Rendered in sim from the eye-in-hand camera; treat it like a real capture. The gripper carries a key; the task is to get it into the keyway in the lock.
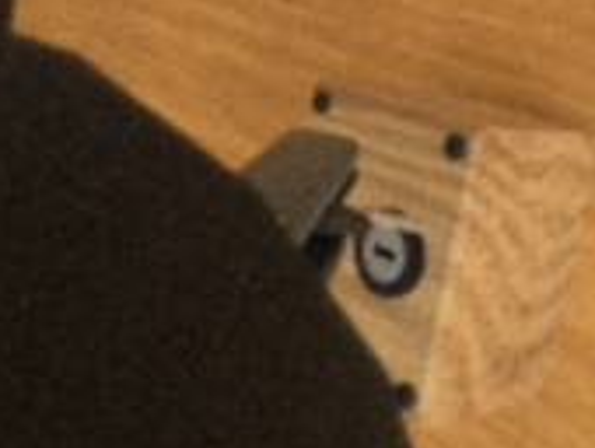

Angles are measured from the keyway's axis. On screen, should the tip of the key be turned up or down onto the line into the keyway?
up
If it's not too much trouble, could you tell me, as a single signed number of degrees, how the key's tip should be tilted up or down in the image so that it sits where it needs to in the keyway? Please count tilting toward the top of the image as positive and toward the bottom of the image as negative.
+8°
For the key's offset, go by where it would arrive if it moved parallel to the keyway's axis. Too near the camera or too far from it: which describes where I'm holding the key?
Too near the camera.
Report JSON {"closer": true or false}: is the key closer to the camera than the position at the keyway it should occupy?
{"closer": true}
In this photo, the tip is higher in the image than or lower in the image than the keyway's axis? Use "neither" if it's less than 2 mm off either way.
Higher
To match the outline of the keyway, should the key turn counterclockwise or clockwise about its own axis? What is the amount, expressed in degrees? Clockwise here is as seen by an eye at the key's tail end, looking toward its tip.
Unclear from this view: somewhere between 30° clockwise and 9° counterclockwise. A closer look or another angle would help.
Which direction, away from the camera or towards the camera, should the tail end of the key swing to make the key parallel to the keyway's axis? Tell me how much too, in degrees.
3° away
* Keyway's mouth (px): [384, 253]
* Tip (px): [433, 228]
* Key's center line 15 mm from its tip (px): [385, 219]
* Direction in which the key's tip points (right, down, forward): [0.66, 0.26, 0.71]
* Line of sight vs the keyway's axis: 43°
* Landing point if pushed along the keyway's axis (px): [443, 228]
